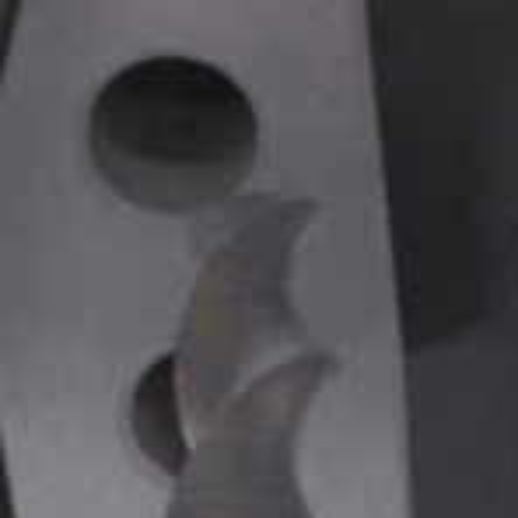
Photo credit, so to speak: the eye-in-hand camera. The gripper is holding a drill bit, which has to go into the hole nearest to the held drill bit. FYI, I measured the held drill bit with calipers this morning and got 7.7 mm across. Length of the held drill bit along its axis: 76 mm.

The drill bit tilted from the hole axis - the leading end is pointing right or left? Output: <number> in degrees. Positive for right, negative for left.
-1
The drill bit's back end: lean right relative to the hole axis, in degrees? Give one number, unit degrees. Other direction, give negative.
1
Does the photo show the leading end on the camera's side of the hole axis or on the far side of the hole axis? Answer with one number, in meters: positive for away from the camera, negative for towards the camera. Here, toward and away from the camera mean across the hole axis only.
0.0005
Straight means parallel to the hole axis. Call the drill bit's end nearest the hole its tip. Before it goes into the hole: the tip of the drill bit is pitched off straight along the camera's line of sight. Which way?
Away from the lens
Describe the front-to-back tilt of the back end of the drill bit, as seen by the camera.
Leaning toward the camera
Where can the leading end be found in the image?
[258, 222]
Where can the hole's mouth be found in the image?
[171, 141]
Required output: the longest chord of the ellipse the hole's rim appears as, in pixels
174
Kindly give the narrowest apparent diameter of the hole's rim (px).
158
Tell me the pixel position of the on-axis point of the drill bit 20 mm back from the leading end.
[258, 382]
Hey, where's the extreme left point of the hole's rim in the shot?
[85, 132]
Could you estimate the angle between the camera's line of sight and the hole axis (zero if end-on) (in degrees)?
24
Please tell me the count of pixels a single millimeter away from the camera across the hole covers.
16.2
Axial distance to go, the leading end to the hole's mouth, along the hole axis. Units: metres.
0.0081 m
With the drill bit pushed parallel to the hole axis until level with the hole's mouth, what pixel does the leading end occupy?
[263, 159]
